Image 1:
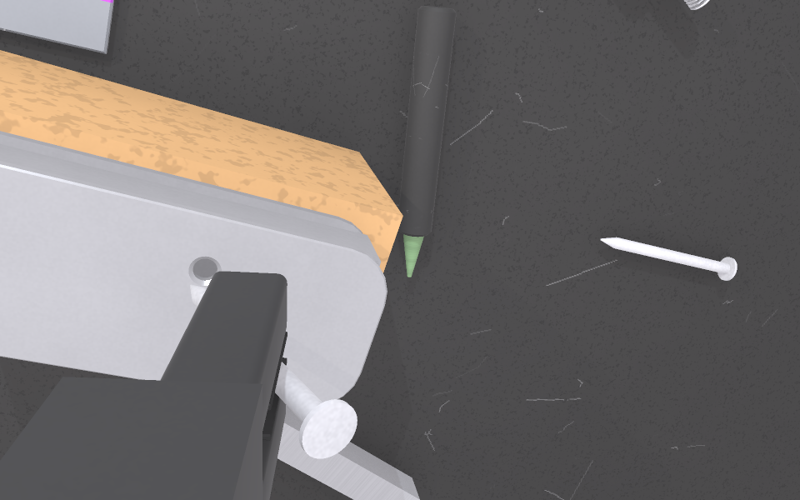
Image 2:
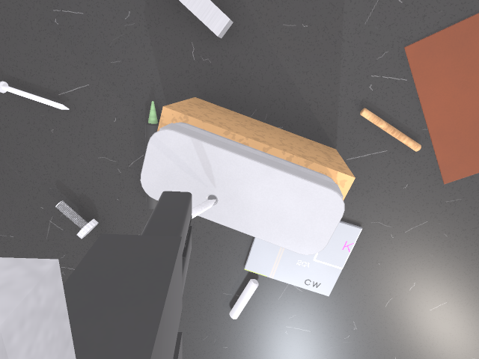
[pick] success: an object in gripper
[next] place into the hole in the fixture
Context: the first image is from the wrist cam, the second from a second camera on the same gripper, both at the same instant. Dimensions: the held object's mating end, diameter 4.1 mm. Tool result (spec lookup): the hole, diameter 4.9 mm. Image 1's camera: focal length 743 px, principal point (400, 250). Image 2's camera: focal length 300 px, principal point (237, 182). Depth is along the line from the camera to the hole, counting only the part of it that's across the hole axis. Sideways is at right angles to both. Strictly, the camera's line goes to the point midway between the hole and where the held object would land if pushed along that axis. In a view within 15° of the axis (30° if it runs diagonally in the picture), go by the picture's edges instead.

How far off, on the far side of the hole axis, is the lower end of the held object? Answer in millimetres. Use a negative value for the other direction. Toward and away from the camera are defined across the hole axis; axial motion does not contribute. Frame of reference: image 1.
2.0
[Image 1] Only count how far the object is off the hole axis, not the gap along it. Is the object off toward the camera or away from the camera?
away from the camera
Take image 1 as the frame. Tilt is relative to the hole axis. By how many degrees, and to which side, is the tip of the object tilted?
22° to the left
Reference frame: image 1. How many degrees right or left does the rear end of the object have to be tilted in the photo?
22° left.
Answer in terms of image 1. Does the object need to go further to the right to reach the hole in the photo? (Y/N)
Y
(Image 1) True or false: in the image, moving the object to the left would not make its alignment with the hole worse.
False
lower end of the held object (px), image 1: (191, 285)
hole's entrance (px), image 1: (205, 271)
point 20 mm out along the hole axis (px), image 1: (202, 314)
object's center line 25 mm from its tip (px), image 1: (241, 338)
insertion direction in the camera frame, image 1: [-0.22, -0.36, 0.91]
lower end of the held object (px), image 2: (215, 199)
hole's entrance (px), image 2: (211, 199)
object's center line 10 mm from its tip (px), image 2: (203, 206)
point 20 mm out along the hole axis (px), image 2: (202, 217)
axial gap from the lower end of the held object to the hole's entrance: 3.2 mm
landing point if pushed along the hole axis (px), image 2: (217, 197)
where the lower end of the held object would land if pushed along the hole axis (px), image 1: (191, 279)
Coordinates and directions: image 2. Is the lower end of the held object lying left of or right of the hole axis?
right
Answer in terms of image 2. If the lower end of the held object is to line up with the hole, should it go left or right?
left
